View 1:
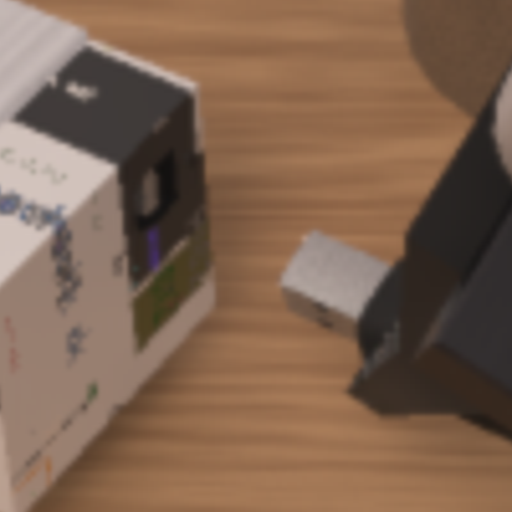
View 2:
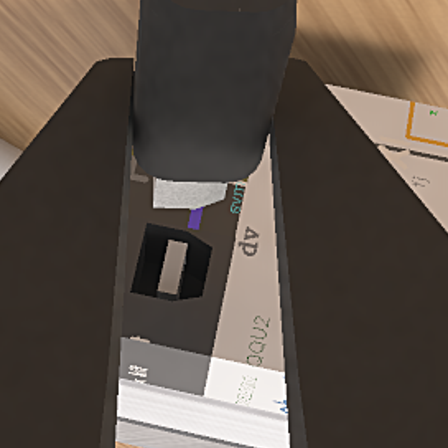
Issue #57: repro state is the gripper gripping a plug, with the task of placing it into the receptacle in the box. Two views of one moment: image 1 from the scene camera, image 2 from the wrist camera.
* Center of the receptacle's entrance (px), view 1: [156, 193]
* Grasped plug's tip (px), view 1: [299, 272]
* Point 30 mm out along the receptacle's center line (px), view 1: [375, 290]
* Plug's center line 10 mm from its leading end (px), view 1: [372, 306]
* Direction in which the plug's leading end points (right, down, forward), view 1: [-0.87, -0.37, 0.33]
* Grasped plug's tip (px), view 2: [188, 174]
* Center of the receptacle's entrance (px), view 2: [172, 264]
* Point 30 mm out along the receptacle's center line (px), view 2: [185, 148]
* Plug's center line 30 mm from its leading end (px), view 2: [213, 25]
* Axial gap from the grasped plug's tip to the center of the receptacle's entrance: 19.9 mm
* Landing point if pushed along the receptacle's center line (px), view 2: [179, 247]
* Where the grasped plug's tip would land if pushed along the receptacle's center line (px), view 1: [155, 208]

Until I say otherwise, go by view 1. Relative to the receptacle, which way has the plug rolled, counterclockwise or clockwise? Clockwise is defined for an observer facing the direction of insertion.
Counterclockwise

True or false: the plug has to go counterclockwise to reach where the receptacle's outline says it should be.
False.

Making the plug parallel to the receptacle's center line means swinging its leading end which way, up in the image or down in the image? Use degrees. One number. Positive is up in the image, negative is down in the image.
-1

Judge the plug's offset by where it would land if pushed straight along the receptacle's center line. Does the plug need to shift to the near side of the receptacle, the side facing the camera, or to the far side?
near

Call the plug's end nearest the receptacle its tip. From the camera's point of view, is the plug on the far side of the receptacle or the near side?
The far side
